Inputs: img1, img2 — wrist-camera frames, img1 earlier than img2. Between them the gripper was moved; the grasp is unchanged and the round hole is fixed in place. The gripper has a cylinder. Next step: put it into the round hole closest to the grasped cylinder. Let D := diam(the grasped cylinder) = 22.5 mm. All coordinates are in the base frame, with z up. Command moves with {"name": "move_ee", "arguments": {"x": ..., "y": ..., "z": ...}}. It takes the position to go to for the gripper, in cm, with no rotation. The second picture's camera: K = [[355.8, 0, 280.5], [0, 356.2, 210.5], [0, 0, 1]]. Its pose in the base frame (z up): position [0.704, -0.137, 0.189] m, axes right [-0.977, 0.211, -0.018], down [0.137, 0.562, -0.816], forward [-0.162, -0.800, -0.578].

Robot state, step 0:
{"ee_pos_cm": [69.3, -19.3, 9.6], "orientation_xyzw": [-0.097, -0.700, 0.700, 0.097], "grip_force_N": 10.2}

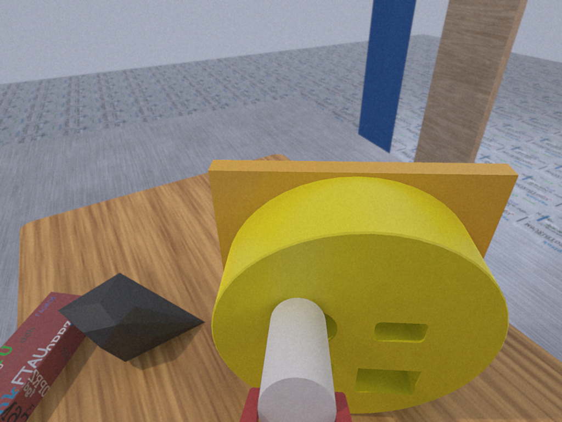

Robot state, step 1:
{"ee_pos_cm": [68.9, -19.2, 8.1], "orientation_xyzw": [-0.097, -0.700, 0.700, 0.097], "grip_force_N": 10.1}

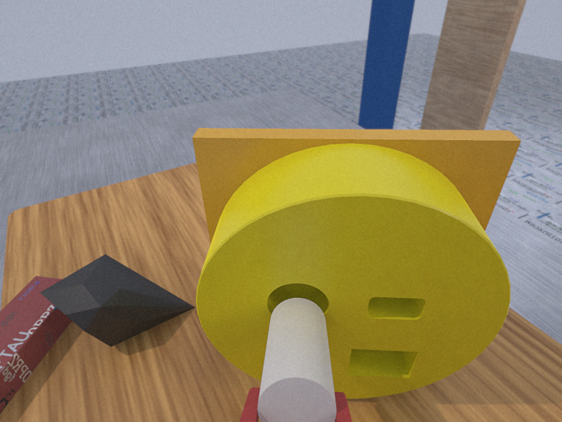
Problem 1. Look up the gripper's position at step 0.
[69.3, -19.3, 9.6]
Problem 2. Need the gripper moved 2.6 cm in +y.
{"name": "move_ee", "arguments": {"x": 68.9, "y": -16.6, "z": 8.1}}
